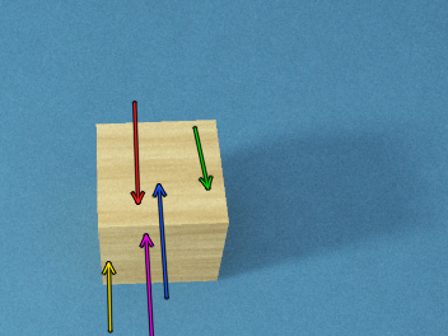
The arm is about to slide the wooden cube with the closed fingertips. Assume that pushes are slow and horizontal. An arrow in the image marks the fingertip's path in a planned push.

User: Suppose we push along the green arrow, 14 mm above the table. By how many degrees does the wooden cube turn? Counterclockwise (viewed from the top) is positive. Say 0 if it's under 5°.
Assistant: -34
